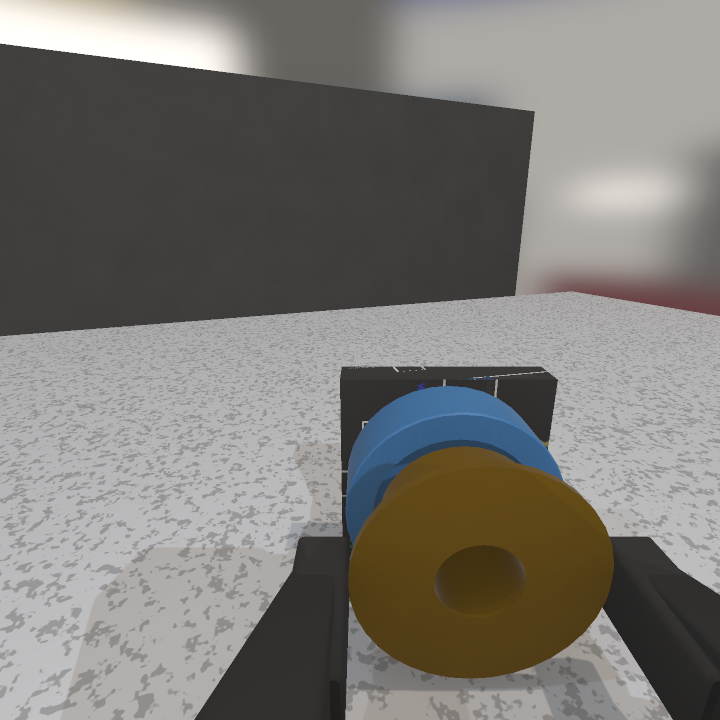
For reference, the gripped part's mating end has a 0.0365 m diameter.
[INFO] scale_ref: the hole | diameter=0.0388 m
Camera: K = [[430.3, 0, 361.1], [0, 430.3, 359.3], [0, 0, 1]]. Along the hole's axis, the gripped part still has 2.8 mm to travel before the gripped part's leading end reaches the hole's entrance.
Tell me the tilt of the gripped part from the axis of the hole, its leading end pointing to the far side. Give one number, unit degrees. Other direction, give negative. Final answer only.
0

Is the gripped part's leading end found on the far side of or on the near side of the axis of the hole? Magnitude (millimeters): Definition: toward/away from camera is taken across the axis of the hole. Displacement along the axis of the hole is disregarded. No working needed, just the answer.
Near side, 1 mm
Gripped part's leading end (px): (458, 517)
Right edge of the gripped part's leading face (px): (537, 495)
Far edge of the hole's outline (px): (475, 576)
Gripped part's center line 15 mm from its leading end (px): (475, 568)
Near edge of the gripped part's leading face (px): (436, 450)
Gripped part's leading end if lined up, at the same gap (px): (457, 521)
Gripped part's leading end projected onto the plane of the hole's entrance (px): (456, 510)
